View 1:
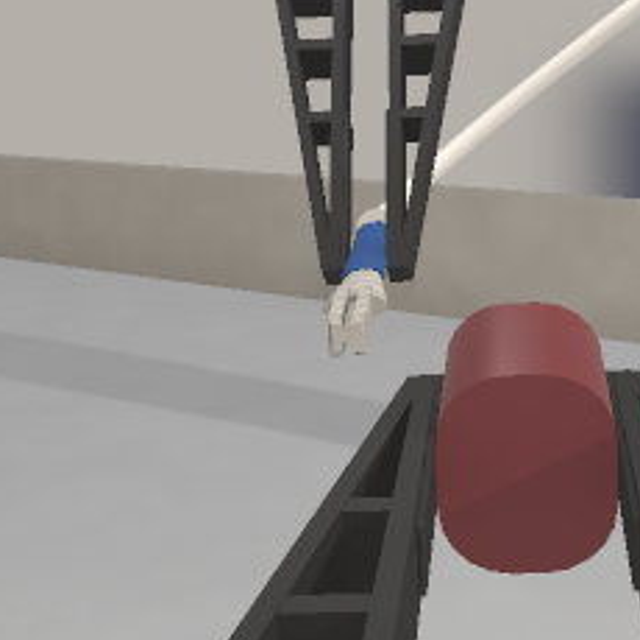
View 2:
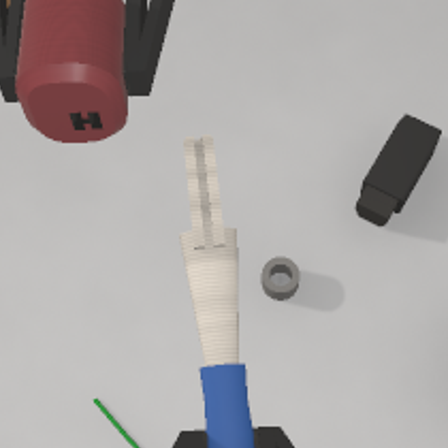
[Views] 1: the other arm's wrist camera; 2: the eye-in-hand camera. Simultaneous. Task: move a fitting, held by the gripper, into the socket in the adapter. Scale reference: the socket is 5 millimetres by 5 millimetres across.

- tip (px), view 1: (347, 338)
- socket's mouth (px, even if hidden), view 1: (507, 400)
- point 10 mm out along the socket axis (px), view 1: (507, 363)
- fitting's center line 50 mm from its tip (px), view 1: (367, 259)
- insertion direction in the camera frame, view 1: [0.01, 0.21, -0.98]
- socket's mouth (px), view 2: (86, 121)
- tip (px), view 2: (198, 140)
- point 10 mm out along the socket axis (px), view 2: (83, 170)
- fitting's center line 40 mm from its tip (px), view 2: (224, 389)
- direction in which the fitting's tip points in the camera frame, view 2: [-0.09, -0.93, 0.34]
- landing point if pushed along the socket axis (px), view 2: (197, 99)
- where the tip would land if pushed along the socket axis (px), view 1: (337, 367)
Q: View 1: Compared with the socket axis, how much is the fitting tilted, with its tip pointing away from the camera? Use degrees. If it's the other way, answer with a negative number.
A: -9
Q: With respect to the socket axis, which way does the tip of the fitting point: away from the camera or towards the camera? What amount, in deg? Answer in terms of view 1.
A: towards, 9°
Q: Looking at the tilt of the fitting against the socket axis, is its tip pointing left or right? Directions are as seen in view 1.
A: right
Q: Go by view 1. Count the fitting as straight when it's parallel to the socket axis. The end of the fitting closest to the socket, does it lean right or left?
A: It leans right.
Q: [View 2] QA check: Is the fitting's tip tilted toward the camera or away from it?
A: The tip is tilted 8° toward the camera.
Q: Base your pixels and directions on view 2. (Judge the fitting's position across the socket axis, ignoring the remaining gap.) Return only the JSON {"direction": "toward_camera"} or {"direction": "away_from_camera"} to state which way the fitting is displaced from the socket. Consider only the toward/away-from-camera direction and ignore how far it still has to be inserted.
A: {"direction": "toward_camera"}
